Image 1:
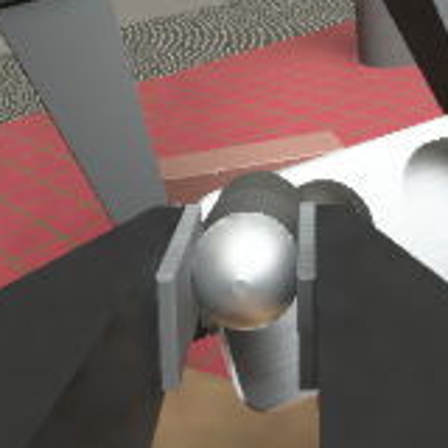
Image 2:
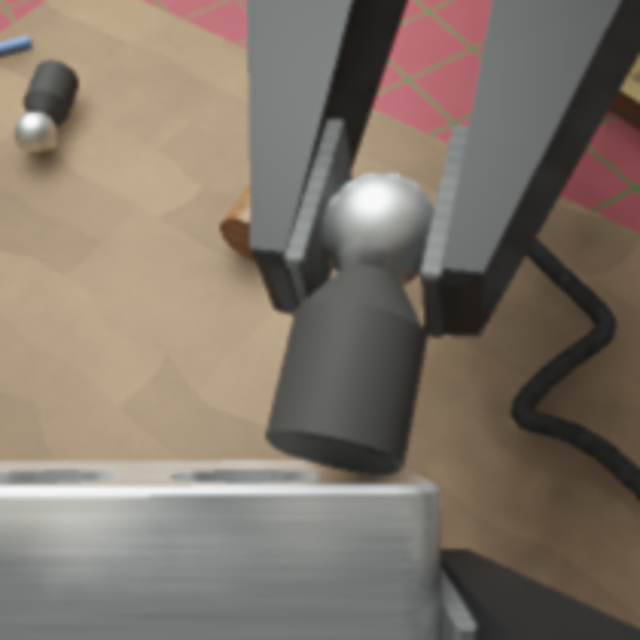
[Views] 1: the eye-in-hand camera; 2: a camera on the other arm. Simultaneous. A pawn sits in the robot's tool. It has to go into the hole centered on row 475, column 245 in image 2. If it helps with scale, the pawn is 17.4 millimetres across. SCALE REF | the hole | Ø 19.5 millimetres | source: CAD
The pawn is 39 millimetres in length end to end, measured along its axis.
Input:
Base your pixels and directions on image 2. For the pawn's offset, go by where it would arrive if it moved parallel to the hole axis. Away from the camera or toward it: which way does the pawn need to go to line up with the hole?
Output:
away
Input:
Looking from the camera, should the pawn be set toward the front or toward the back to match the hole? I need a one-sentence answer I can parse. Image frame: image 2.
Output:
It should be set toward the back.
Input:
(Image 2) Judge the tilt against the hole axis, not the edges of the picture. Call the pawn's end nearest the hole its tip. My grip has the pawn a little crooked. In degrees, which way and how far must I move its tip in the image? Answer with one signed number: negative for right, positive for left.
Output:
-13°
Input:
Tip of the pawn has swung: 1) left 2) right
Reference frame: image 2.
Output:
1
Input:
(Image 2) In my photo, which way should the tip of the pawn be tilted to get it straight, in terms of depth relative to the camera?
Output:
Away from the camera
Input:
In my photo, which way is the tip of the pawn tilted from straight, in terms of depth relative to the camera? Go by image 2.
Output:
Toward the camera
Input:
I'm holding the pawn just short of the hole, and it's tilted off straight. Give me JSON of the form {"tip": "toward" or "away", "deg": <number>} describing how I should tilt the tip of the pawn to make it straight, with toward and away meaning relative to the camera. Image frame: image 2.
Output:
{"tip": "away", "deg": 15}
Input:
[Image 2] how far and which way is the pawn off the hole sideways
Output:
11.0 mm right
